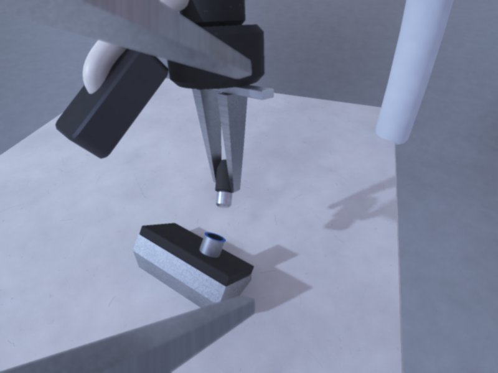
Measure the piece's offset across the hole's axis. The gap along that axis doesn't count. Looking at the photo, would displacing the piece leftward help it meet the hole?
No
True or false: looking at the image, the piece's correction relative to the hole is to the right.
True
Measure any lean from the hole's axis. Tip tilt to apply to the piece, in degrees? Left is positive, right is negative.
+14.6°
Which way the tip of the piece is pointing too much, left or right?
It points too much to the right.
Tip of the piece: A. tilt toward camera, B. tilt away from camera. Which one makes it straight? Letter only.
B
